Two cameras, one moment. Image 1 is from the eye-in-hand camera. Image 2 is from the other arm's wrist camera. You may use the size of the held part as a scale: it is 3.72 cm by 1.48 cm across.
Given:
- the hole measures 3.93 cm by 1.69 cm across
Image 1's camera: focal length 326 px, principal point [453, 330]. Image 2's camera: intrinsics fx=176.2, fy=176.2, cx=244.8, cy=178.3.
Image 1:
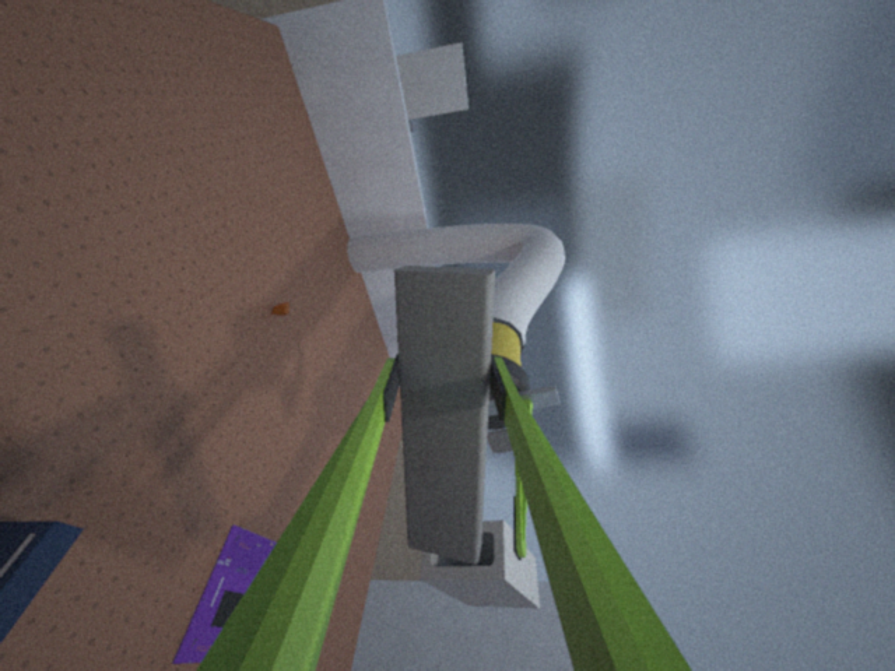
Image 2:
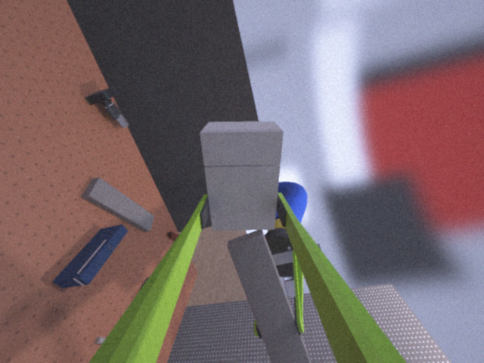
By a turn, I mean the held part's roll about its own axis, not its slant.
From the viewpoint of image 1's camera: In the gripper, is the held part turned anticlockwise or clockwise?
Clockwise
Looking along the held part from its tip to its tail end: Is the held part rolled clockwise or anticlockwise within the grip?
Anticlockwise
